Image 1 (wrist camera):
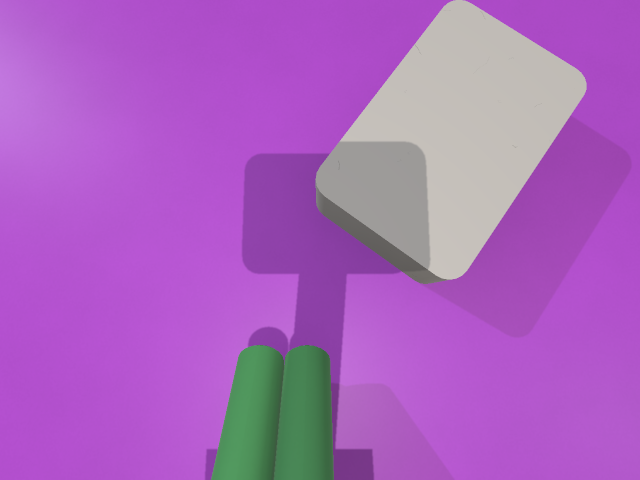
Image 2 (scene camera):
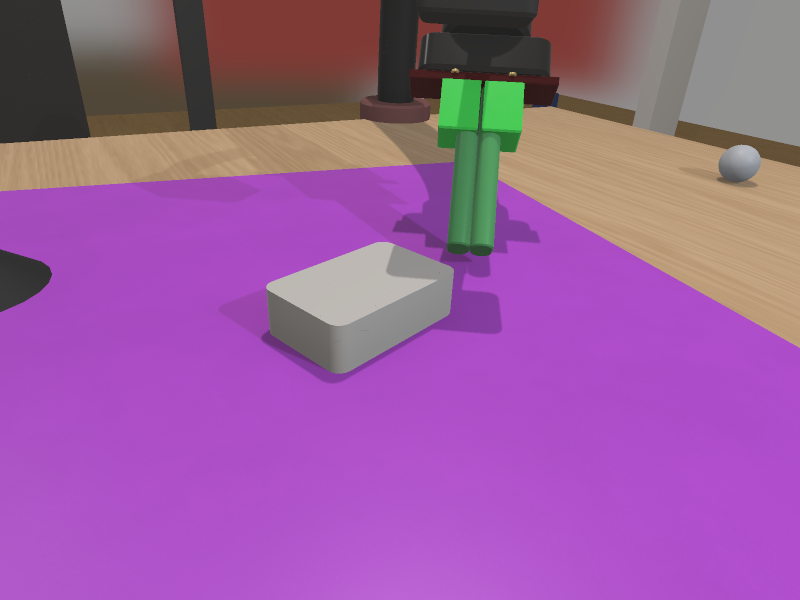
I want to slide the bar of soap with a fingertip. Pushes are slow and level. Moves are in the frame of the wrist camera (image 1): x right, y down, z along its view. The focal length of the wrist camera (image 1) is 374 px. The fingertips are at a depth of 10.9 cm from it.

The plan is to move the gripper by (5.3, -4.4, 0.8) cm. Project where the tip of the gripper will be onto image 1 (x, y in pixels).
(456, 216)

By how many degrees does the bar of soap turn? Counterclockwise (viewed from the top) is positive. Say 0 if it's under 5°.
25

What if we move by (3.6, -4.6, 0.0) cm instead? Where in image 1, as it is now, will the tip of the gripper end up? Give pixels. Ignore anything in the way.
(407, 208)
